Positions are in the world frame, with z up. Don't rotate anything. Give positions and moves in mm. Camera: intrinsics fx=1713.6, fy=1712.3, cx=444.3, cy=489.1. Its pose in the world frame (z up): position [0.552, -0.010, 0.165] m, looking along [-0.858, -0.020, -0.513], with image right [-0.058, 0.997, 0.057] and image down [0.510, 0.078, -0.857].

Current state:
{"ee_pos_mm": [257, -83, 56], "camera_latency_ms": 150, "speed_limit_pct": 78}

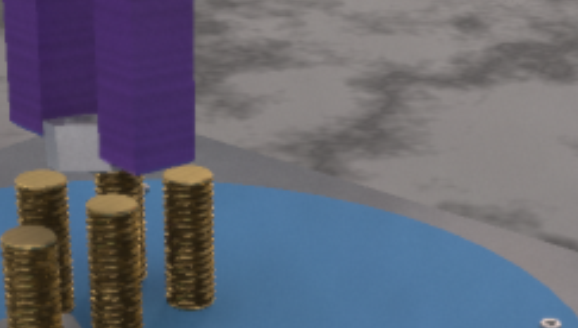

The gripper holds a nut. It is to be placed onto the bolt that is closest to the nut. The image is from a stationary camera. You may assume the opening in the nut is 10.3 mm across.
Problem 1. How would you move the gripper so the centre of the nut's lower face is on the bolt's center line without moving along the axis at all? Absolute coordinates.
[256, -81, 56]
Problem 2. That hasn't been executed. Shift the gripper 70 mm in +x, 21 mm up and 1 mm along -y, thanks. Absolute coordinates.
[327, -84, 77]
